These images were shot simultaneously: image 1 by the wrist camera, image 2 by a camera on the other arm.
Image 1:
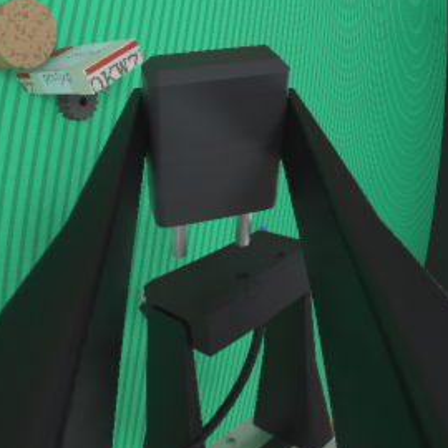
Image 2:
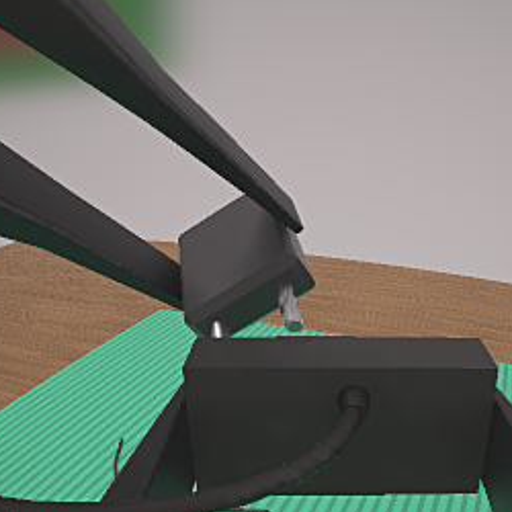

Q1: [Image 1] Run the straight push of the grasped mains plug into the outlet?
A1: Not yet. Swing the grasped mains plug's back end 4.8° to the left and 21.4° away from the viewer, pivoting on its tip. Twist it 30.1° anticlockwise, as seen from its back end. Move the grasped mains plug 15 mm to the right and 13 mm away from the viewer. Then slide it straight in.
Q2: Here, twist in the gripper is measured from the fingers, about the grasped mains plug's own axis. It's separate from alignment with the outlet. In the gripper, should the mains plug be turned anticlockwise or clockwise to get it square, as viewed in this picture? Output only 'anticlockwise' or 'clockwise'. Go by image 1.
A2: clockwise
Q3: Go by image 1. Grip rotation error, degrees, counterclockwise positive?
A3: +14.7°
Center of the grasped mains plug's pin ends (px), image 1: [211, 248]
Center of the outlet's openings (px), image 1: [260, 264]
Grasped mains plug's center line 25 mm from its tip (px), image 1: [213, 181]
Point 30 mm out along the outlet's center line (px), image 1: [257, 176]
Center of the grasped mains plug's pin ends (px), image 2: [259, 347]
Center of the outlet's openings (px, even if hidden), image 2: [349, 361]
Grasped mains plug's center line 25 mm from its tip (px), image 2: [245, 285]
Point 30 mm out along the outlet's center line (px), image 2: [343, 312]
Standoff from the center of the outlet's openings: 13 mm
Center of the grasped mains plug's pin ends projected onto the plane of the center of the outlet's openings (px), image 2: [254, 370]
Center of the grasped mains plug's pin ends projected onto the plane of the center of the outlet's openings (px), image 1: [213, 285]
